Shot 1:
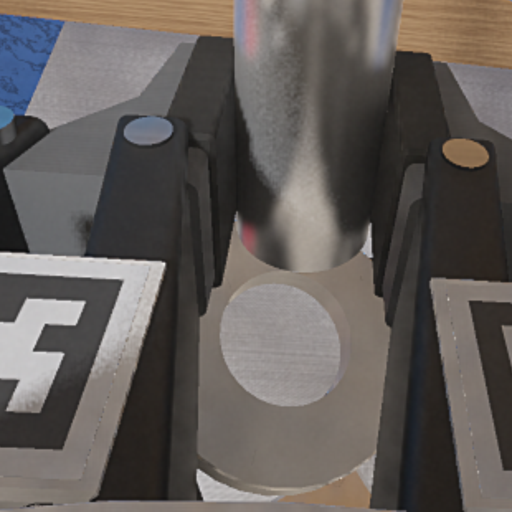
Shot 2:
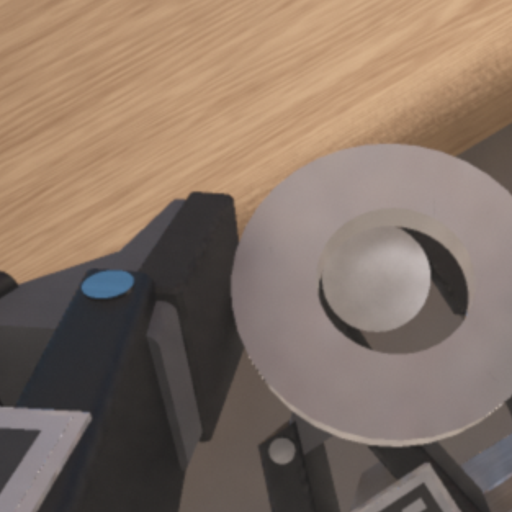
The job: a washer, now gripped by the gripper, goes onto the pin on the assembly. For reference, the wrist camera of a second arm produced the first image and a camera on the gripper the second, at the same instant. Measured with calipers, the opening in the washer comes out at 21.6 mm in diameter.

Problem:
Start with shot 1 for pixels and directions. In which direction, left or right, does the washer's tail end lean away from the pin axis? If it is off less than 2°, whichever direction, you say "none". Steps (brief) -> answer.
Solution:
Leading end at (287, 334)
10 mm back along its center line: (271, 354)
If it were straight, that would be at (285, 372)
The difference has a component of 15.4 px left
At about 5.91 px/mm, that's 15.4 / 5.91 = 2.6 mm
Its tail end leans asin(2.6 / 10) = 15° that way, so its leading end points right
So: Left
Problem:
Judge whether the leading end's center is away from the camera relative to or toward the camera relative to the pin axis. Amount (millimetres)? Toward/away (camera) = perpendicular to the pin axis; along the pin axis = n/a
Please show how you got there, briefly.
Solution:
Leading end at (287, 334), pin at (303, 223)
Gap along the axis ≈ 20.2 mm
Pushed straight on, it lands at (293, 241)
Its miss has a component of 18.8 px toward the camera
Scale that way ≈ 4.84 px/mm
Offset = 18.8 / 4.84 = 3.9 mm
So: Toward, 3.9 mm
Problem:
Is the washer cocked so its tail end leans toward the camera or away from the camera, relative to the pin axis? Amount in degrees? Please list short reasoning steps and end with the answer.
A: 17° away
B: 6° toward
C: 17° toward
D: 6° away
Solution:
Leading end at (287, 334)
10 mm back along its center line: (271, 354)
If it were straight, that would be at (285, 372)
The difference has a component of 14.9 px away from the camera
At about 5.13 px/mm, that's 14.9 / 5.13 = 2.9 mm
Its tail end leans asin(2.9 / 10) = 17° that way, so its leading end points toward the camera
So: A
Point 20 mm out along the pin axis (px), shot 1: (297, 314)
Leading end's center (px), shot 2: (394, 292)
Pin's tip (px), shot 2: (376, 277)
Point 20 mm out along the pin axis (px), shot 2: (372, 274)
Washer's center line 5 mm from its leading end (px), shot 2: (396, 278)
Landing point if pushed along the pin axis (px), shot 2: (394, 292)
